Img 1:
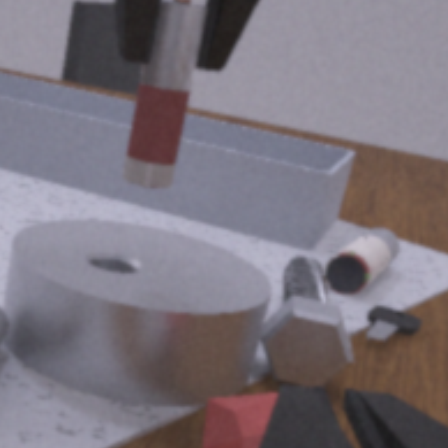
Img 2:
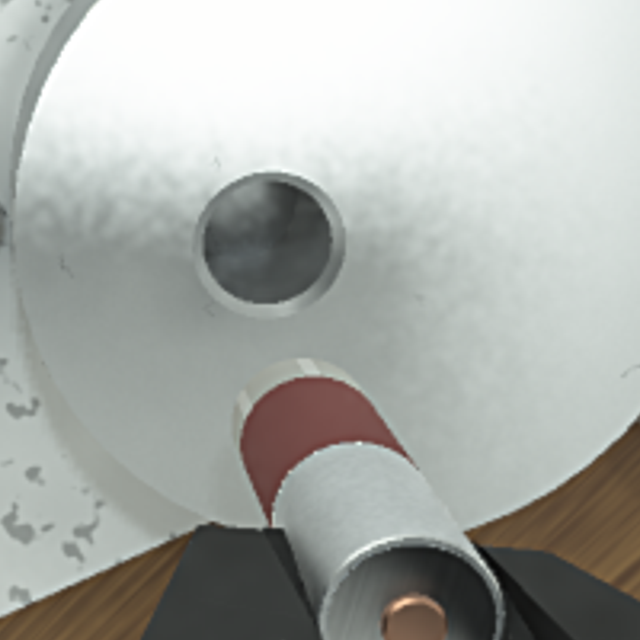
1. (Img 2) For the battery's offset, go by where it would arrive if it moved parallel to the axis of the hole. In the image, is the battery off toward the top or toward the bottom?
Bottom
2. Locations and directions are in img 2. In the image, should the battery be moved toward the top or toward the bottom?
Top
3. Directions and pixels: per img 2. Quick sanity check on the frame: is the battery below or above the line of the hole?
Below
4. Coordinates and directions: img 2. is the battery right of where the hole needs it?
no
